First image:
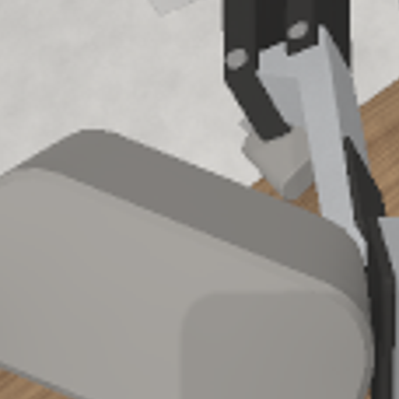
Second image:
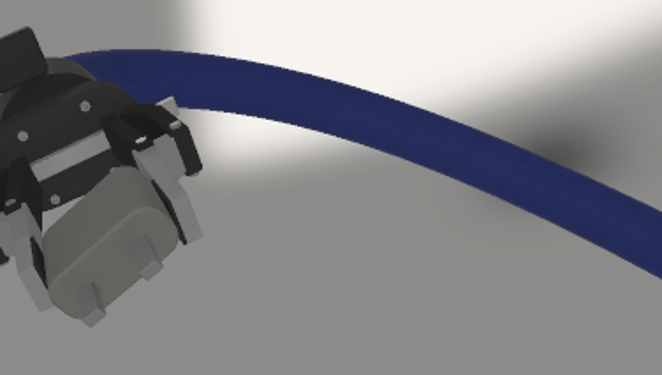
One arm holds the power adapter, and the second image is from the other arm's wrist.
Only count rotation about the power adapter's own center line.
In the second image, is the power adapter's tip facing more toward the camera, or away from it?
toward
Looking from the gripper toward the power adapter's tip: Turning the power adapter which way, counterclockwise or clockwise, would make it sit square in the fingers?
counterclockwise
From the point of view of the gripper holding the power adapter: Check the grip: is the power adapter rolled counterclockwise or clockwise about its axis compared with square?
clockwise
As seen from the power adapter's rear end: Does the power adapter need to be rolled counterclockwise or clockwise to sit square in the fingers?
counterclockwise
